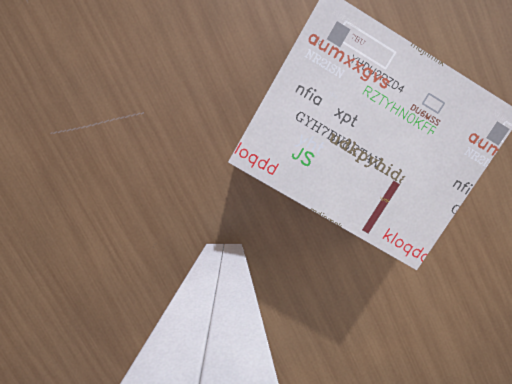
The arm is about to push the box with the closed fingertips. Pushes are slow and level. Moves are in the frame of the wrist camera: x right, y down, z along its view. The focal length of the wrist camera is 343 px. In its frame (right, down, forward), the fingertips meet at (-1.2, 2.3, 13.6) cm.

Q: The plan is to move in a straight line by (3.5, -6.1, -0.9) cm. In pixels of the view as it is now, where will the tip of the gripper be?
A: (316, 88)

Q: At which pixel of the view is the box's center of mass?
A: (353, 138)

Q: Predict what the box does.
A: It slides, and turns clockwise by about 35° (seen from above).
